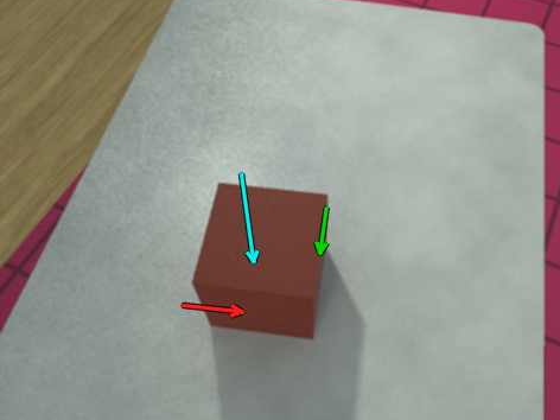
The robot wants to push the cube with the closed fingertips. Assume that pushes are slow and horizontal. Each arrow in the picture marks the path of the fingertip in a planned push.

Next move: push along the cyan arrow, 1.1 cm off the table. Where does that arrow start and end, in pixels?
From (241, 174) to (253, 261)

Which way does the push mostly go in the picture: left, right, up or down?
down

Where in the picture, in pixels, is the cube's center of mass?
(267, 262)

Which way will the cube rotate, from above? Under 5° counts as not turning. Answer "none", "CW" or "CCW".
CCW
